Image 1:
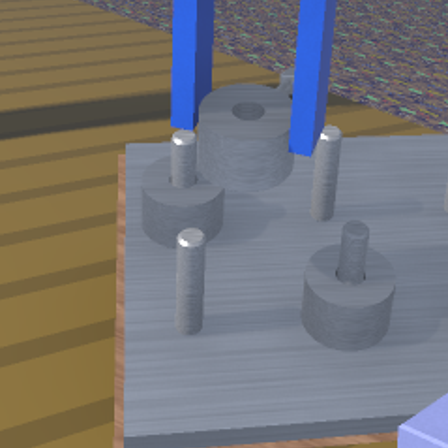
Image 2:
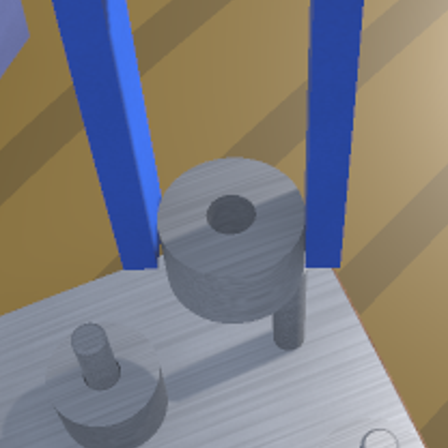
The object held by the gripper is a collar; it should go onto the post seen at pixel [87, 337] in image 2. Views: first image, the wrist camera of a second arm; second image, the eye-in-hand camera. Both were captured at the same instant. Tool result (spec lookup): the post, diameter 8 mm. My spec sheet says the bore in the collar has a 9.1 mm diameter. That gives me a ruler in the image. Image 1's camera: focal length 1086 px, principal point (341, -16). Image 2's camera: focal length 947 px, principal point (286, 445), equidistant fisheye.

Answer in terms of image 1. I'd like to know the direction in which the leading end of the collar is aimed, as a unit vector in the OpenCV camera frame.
[-0.09, 0.88, 0.47]
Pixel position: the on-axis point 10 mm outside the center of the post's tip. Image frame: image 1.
(359, 200)
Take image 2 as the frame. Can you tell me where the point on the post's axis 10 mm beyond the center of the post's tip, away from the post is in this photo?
(78, 314)
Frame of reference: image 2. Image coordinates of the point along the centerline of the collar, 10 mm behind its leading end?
(232, 237)
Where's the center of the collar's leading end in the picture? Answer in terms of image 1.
(245, 162)
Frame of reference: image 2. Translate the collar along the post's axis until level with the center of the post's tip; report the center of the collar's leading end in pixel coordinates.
(239, 313)
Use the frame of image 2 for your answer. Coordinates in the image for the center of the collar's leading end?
(235, 265)
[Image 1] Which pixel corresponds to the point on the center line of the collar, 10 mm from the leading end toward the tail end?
(247, 133)
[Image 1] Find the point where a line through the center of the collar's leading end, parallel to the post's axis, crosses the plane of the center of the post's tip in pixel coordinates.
(242, 215)
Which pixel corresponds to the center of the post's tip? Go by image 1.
(356, 227)
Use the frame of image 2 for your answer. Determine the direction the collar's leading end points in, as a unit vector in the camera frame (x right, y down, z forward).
[0.00, 0.37, 0.93]
